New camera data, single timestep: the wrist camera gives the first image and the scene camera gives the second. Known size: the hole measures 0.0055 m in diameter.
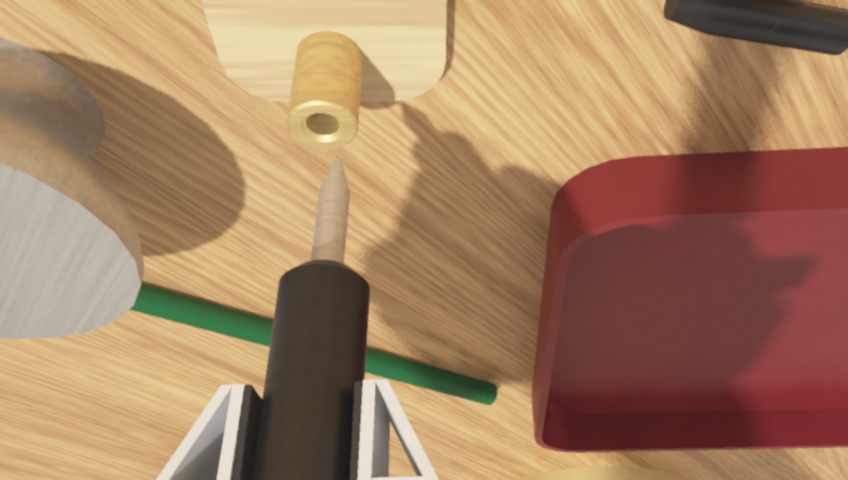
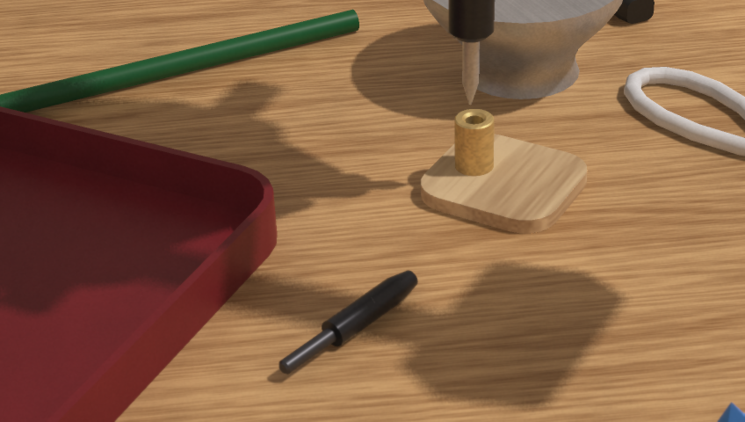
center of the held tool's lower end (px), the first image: (338, 156)
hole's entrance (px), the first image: (322, 127)
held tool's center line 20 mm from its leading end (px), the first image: (327, 262)
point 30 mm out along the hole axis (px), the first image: (306, 287)
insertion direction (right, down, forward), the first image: [0.00, -0.83, 0.55]
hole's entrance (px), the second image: (474, 118)
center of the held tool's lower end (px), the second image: (470, 104)
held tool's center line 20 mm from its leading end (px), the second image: (471, 42)
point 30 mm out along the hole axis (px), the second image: (474, 26)
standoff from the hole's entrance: 6.3 mm
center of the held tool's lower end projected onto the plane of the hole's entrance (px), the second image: (470, 122)
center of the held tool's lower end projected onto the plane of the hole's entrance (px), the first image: (340, 126)
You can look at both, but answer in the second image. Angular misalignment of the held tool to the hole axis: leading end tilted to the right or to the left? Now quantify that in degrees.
1 degree left
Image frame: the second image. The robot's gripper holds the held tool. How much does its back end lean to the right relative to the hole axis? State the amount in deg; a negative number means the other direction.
1
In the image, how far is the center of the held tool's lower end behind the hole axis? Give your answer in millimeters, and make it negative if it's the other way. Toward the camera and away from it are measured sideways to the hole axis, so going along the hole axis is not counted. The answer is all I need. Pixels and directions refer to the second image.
-2.8
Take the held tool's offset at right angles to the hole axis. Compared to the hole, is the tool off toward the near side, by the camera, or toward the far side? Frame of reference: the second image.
Toward the near side, 2.8 mm.
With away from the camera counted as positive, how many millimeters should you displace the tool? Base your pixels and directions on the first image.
0.7 mm
